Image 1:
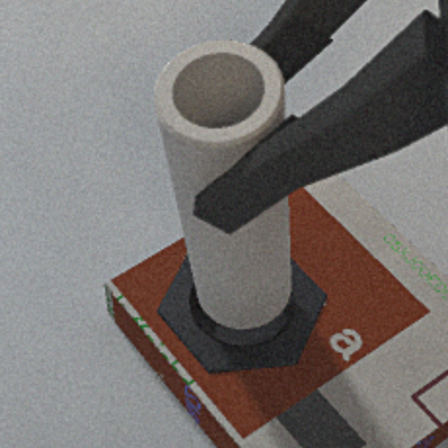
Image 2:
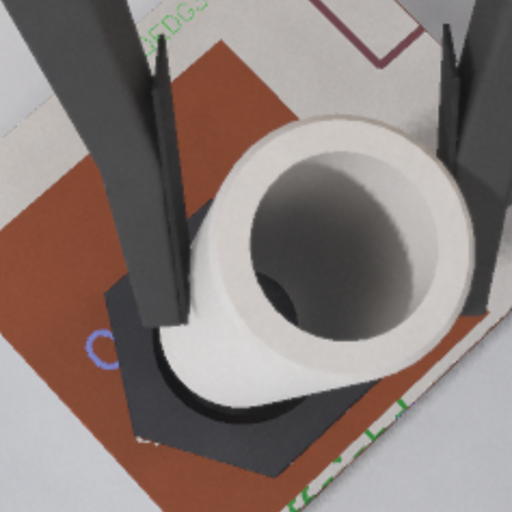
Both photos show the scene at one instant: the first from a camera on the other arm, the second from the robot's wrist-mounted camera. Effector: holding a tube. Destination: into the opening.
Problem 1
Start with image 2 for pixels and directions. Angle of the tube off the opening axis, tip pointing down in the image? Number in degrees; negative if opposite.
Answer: -6

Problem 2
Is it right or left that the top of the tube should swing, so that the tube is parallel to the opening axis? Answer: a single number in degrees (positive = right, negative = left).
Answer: -8

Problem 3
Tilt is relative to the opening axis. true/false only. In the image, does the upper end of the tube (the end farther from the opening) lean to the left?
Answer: false

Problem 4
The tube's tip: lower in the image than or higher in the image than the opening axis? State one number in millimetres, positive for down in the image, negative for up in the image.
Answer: 0.0
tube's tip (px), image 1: (243, 285)
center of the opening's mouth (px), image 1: (242, 302)
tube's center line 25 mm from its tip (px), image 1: (238, 246)
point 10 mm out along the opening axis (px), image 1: (244, 284)
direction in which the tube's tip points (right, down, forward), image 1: [0.12, 0.42, 0.90]
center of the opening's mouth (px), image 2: (242, 334)
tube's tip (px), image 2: (241, 325)
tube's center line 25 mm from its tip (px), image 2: (259, 311)
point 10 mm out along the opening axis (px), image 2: (241, 324)
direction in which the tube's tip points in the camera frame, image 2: [-0.16, 0.10, 0.98]
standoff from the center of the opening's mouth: 9.0 mm
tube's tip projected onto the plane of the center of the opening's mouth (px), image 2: (242, 334)
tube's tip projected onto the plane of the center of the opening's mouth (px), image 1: (242, 302)

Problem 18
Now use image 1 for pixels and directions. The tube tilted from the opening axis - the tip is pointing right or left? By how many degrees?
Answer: 6 degrees right

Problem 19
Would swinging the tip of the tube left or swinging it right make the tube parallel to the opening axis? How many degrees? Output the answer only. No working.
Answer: 6 degrees left
